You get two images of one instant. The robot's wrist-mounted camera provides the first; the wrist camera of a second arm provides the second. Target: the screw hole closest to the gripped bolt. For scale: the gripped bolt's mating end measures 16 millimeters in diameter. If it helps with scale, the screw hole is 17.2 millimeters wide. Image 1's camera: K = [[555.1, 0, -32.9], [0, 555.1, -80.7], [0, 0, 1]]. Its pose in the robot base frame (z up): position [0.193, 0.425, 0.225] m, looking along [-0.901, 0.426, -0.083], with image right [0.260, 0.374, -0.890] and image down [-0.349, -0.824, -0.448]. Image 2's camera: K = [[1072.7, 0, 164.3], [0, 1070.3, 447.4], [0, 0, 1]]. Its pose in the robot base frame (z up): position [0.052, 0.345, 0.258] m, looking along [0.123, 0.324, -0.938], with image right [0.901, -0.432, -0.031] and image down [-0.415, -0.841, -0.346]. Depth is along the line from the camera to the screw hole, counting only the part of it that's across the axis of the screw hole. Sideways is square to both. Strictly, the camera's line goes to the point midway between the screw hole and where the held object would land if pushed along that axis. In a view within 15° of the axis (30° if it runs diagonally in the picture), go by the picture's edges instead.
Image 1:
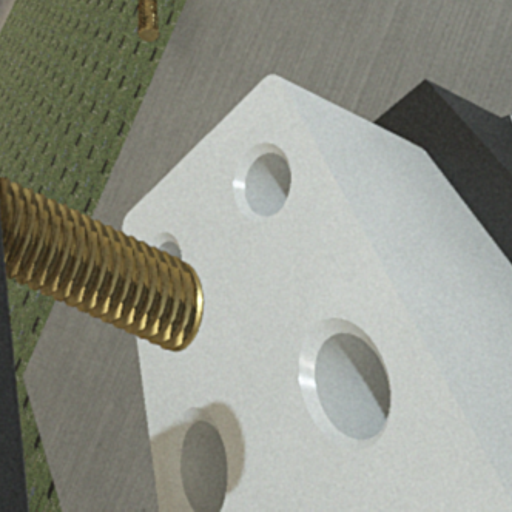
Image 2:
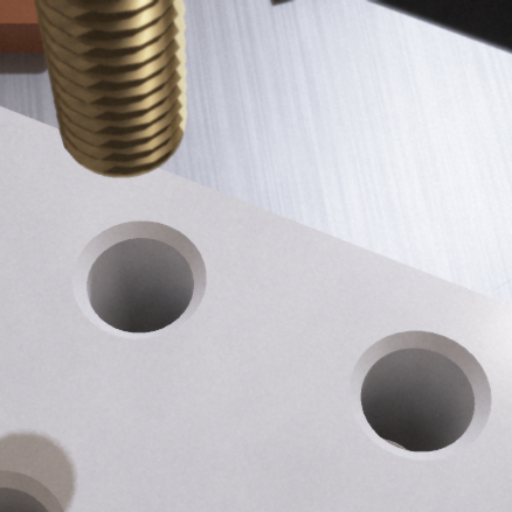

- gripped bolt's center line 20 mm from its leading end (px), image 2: (110, 11)
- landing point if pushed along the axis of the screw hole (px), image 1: (341, 379)
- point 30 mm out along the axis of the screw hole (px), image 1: (213, 321)
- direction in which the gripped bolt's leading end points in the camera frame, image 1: [0.89, 0.45, 0.08]
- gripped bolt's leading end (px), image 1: (178, 305)
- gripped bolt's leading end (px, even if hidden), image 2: (123, 128)
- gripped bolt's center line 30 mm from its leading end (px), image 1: (43, 243)
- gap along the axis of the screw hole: 38.0 mm
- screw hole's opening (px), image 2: (139, 278)
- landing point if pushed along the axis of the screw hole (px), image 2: (139, 278)

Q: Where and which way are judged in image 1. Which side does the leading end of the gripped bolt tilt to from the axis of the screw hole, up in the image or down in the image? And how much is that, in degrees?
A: 0 degrees

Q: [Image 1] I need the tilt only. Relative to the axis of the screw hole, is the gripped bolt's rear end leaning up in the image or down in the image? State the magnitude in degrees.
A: 0 degrees
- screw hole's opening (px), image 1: (341, 379)
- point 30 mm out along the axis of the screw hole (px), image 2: (127, 166)
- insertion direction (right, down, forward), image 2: [0.03, 0.35, 0.94]
